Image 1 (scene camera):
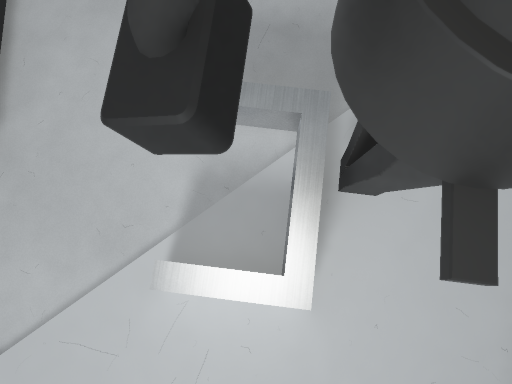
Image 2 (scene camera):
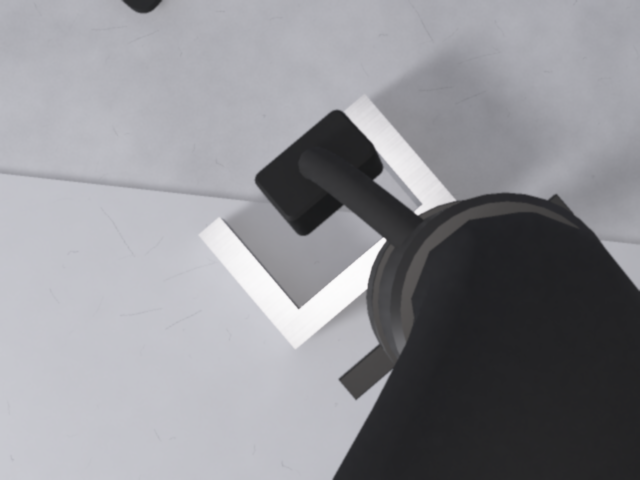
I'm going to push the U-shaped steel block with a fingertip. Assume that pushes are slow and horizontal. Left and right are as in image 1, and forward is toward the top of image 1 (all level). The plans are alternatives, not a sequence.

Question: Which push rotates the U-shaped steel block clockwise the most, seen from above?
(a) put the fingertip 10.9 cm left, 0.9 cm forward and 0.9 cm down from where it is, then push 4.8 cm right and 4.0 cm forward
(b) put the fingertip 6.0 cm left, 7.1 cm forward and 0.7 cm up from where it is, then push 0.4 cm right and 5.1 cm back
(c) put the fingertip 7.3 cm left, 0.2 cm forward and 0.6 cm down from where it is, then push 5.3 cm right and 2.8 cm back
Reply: (a)

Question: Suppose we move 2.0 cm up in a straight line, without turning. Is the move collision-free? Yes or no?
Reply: Yes

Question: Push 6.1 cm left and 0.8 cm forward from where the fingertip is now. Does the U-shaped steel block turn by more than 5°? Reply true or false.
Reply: true
